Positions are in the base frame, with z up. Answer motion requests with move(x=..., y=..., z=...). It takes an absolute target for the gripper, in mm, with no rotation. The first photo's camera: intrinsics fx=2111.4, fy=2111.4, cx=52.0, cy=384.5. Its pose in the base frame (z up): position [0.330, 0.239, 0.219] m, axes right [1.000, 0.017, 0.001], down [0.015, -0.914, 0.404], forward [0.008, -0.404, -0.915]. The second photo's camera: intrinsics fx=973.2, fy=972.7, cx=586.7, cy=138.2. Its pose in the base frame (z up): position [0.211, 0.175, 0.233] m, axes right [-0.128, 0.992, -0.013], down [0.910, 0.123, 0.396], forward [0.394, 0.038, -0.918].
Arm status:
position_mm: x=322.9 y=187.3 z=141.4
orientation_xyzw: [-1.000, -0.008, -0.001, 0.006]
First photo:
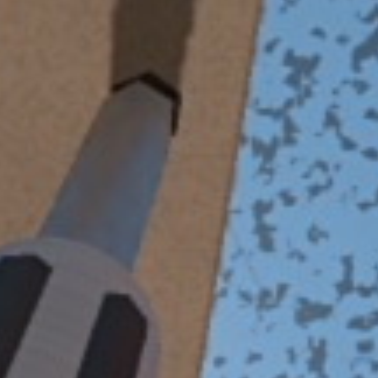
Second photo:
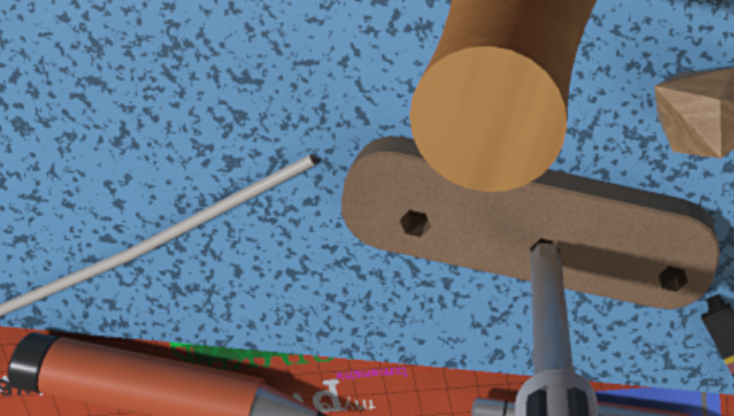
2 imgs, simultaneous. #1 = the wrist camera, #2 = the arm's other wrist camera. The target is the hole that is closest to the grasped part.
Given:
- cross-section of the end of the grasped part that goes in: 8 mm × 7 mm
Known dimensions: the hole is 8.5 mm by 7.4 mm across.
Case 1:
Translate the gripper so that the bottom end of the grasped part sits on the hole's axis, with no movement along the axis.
move(x=323.7, y=187.2, z=141.4)
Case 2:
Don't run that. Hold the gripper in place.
move(x=322.9, y=187.3, z=141.4)
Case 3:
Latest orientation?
[-1.000, -0.008, -0.001, 0.006]
